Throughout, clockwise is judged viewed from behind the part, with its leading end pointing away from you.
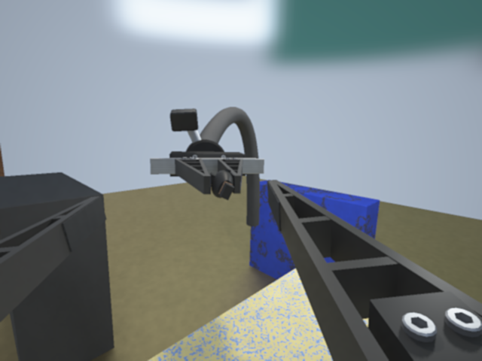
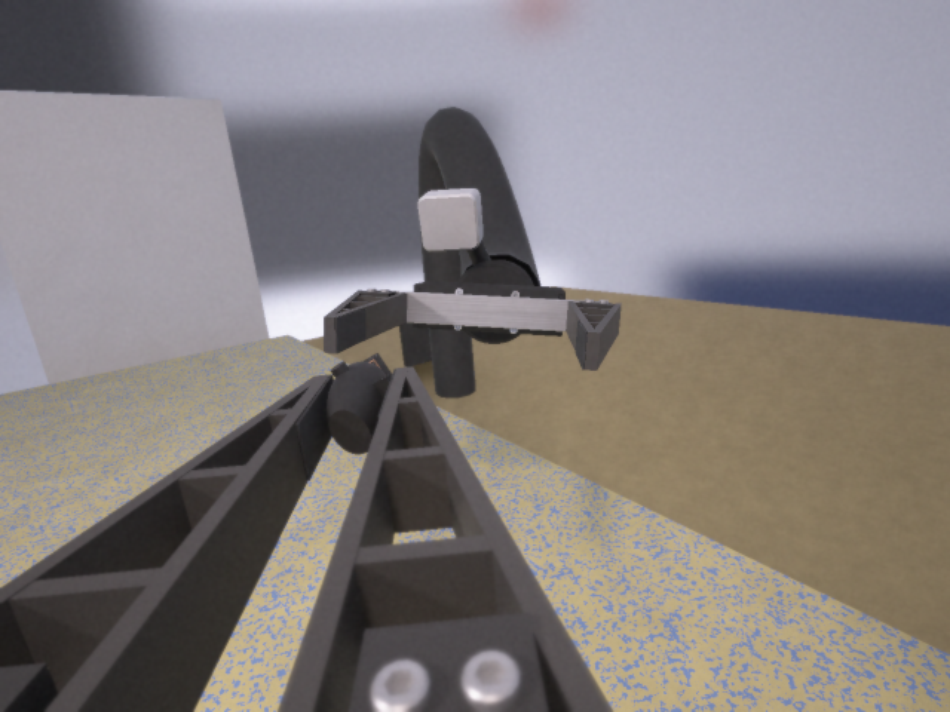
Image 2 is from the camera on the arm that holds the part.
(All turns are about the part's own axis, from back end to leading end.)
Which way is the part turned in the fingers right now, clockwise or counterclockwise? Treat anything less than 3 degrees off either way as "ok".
counterclockwise
